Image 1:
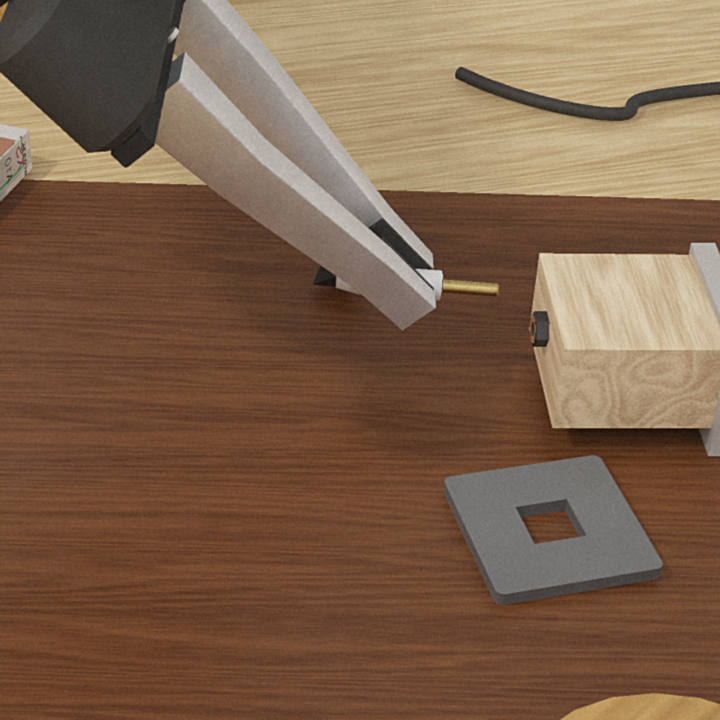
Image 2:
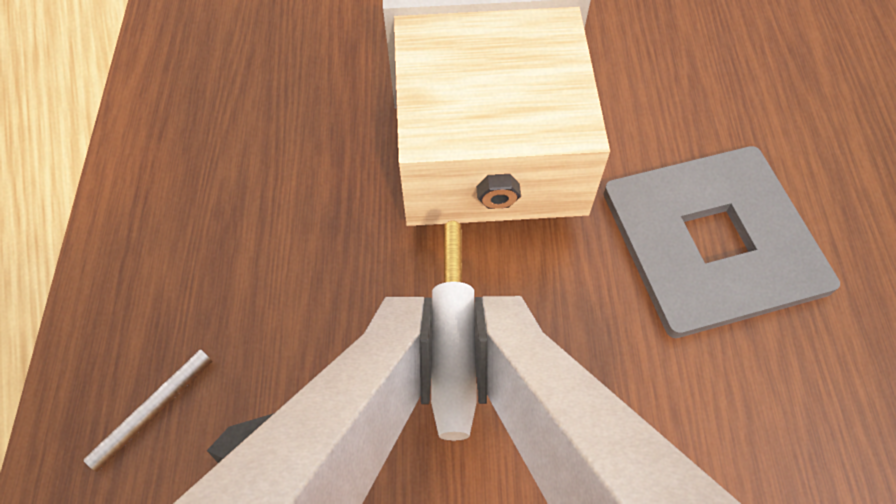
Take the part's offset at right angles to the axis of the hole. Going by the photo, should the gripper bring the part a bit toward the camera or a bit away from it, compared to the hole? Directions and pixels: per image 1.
A bit toward the camera, 7 mm.

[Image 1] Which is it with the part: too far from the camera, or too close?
Too far from the camera, 7 mm.

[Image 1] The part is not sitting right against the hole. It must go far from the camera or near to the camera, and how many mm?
Near to the camera, by 7 mm.

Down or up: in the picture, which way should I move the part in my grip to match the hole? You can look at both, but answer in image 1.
down

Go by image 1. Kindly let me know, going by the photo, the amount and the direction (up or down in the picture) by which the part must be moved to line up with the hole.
Down, 12 mm

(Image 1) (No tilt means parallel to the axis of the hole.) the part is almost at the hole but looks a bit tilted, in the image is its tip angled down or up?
its tip is angled down.
